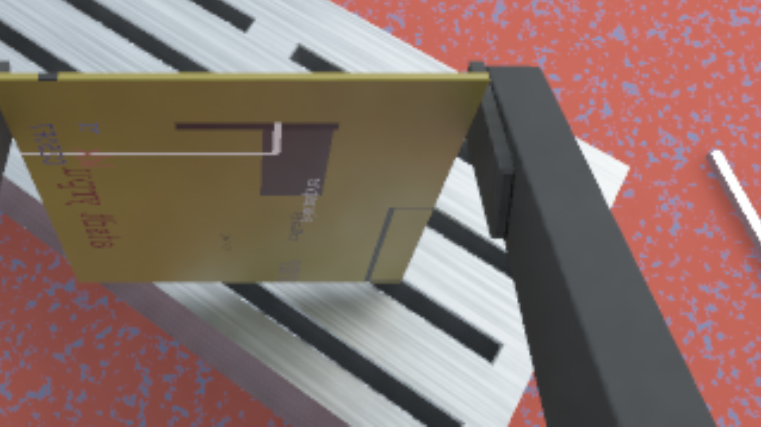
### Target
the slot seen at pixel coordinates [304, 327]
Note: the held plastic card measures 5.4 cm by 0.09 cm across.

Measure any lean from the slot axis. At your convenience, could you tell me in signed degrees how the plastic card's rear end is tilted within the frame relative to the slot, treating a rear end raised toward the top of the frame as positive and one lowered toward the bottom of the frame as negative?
-2°
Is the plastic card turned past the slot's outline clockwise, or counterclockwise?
counterclockwise
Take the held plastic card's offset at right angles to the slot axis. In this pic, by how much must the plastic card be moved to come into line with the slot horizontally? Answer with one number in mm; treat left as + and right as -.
-10.5 mm
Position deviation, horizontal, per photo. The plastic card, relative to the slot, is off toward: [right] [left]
Left
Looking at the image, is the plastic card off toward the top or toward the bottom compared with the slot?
It's off toward the top of the image.
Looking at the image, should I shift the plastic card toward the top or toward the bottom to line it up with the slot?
Shift it toward the bottom of the image.
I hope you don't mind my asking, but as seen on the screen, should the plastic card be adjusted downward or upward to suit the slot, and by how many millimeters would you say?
Downward, 6.6 mm
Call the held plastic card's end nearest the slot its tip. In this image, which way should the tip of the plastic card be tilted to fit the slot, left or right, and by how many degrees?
Right, 4 degrees
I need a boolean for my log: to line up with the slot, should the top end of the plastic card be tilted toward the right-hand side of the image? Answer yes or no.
no
